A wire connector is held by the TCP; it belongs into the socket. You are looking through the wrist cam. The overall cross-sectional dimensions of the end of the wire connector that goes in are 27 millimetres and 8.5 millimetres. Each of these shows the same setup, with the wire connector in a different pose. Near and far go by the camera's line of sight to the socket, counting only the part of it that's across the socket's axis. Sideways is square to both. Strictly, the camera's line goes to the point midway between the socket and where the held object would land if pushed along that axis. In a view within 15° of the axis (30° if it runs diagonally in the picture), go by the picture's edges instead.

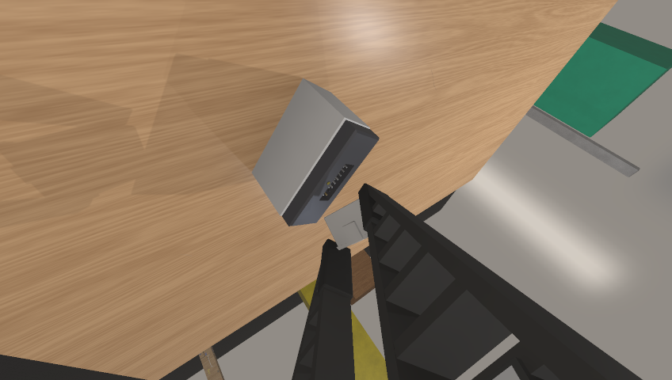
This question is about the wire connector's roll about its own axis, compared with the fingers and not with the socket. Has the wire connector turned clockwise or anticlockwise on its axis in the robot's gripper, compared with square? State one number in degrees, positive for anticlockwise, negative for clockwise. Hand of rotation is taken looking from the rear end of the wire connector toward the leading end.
+4

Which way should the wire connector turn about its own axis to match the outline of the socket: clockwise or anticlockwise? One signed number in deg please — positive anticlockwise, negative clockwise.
0

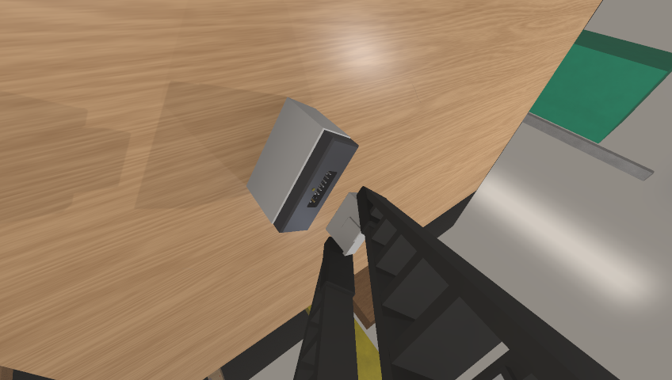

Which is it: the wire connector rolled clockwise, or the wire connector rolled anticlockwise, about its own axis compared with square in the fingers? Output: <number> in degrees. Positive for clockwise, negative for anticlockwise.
0

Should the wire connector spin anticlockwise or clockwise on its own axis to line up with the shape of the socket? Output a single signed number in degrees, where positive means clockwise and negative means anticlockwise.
0

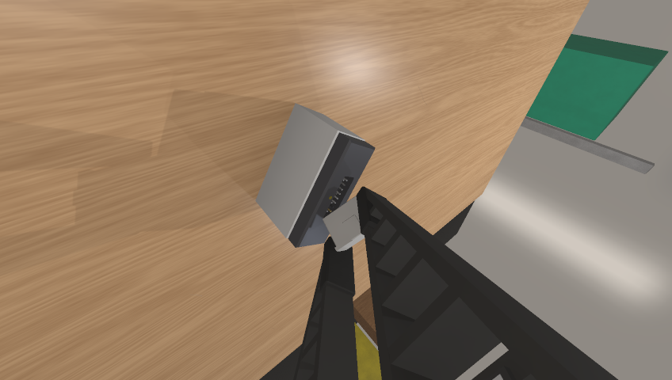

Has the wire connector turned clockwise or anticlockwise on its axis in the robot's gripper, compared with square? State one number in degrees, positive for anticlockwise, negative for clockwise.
-21

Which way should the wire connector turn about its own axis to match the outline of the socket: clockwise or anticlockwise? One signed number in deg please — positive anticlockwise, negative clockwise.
+20

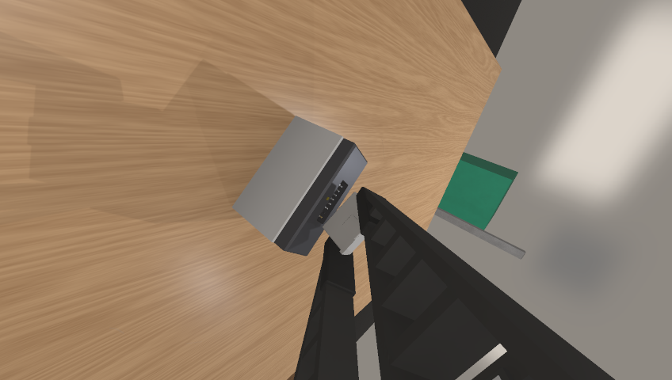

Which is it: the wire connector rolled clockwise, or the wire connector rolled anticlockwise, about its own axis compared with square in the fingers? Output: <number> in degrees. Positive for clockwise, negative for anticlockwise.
+18

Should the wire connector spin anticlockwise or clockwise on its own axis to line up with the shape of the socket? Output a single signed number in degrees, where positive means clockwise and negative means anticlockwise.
+4

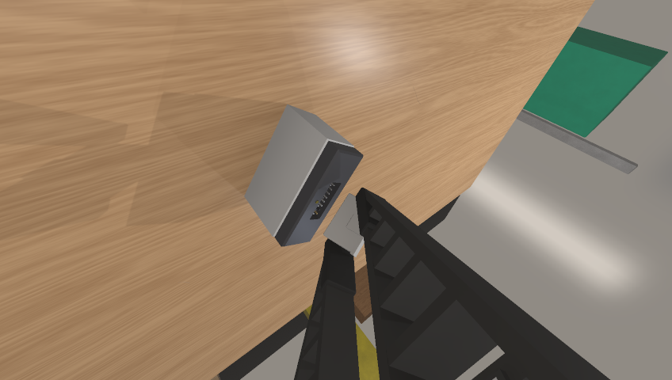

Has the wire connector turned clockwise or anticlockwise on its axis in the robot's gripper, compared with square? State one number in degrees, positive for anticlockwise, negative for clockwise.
-31

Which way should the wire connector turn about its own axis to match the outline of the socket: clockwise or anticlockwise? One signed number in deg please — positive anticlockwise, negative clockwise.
+30

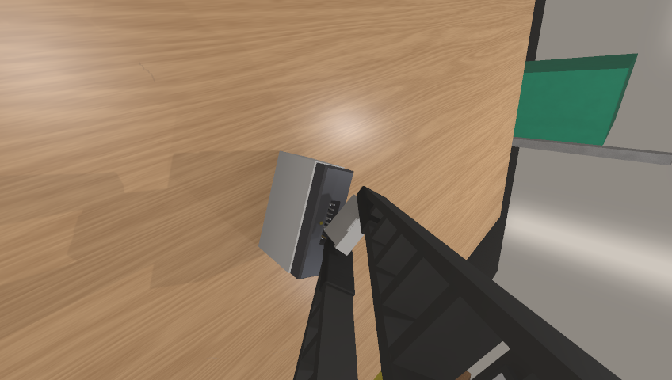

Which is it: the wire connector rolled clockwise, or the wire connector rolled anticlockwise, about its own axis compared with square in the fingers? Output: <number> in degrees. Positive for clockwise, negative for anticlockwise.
+17

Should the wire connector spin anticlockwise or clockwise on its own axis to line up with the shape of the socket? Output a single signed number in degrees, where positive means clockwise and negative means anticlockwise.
-25

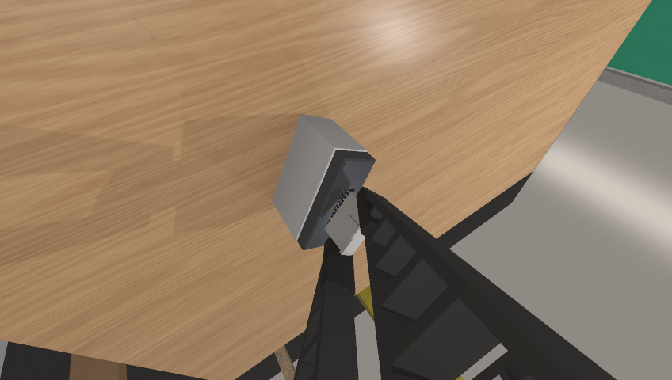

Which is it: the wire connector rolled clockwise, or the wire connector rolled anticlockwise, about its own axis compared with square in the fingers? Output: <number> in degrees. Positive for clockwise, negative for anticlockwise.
+7

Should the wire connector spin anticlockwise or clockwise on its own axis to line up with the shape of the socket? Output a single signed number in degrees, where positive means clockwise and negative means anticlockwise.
-17

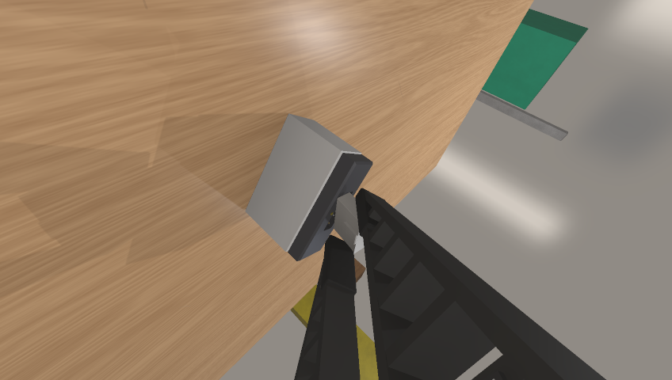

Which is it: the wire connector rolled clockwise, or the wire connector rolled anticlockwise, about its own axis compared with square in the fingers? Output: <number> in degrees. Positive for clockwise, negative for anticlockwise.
-32

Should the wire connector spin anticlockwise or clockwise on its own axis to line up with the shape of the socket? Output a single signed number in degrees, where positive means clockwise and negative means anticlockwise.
+32
